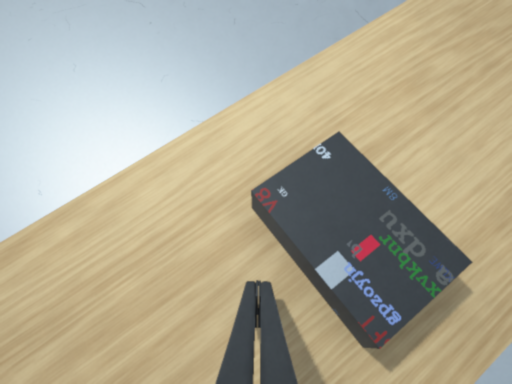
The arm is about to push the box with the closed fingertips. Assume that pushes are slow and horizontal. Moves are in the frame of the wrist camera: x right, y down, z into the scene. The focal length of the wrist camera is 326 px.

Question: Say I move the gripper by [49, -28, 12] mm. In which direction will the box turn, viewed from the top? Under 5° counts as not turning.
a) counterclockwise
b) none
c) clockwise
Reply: b

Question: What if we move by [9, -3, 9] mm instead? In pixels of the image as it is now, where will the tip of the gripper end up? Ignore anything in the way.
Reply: [274, 285]
